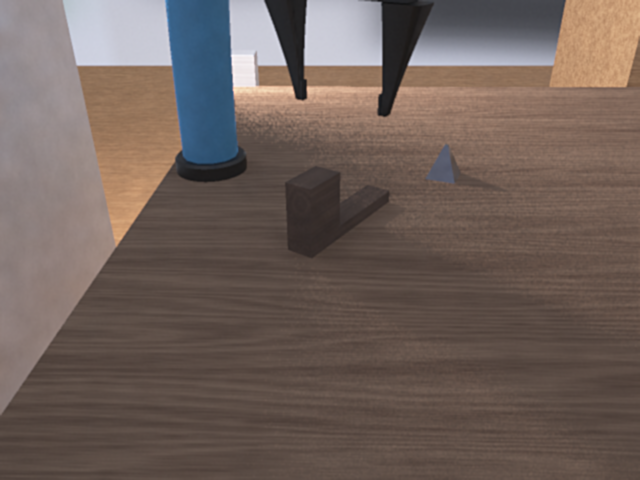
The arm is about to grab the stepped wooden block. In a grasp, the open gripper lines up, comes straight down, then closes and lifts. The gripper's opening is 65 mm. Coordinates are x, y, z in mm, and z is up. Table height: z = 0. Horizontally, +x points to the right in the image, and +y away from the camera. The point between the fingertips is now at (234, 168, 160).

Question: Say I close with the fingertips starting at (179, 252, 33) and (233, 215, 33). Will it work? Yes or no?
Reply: Yes
